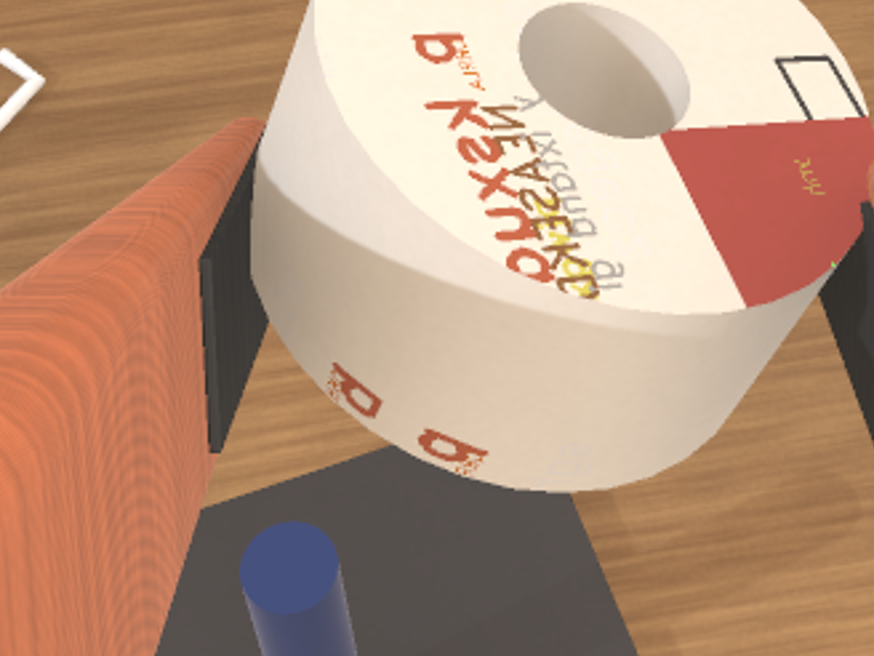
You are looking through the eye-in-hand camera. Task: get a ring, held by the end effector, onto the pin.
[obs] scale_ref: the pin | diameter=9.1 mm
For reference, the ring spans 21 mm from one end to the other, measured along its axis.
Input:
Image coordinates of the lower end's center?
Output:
(507, 256)
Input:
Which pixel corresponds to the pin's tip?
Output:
(289, 567)
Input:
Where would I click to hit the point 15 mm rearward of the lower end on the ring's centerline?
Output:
(575, 125)
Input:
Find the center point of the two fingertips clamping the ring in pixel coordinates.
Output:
(548, 197)
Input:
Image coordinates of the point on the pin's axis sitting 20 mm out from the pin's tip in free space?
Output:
(263, 463)
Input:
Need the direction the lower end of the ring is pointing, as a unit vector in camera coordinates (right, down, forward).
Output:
[-0.33, 0.68, 0.66]
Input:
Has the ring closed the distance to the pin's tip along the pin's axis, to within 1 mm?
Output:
no
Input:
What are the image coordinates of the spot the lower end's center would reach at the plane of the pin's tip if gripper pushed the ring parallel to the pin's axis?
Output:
(516, 537)
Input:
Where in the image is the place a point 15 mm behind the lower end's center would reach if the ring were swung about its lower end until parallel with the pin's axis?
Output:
(503, 131)
